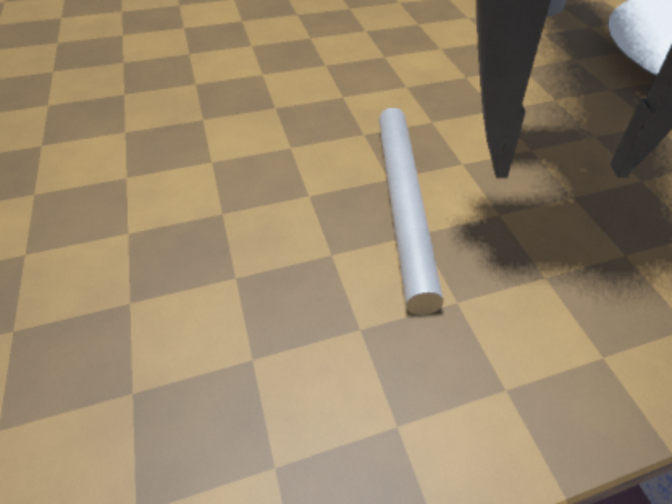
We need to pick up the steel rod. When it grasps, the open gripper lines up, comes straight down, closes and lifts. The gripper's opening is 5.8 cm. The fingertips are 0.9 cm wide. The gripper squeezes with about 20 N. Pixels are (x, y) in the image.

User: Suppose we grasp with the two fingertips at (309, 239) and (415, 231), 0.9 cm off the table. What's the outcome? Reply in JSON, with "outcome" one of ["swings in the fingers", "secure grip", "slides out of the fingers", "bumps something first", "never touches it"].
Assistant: {"outcome": "bumps something first"}
